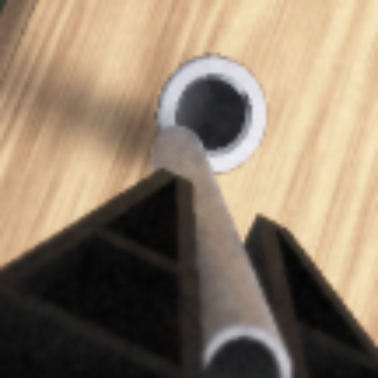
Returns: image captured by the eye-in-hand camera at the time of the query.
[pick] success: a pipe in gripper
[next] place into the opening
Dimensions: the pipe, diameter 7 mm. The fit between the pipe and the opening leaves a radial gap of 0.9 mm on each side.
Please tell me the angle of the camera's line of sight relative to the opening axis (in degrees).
12°
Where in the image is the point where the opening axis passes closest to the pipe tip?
(216, 115)
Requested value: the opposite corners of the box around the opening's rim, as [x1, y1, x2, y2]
[181, 79, 246, 150]
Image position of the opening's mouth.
(214, 114)
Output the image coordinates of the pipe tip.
(176, 154)
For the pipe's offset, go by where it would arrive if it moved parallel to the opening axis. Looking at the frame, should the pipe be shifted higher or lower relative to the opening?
Higher
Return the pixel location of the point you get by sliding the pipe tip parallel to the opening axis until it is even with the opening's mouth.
(174, 153)
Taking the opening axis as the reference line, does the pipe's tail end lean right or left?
left
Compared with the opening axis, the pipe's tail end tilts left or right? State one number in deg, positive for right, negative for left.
-6
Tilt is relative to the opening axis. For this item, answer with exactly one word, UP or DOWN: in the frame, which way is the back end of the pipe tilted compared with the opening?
DOWN
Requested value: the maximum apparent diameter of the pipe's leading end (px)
58 px
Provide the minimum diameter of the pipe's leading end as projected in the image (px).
54 px
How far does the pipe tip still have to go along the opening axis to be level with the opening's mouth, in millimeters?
Unclear when looking along the axis: probably 0 to 9 mm. A look from the side would help.
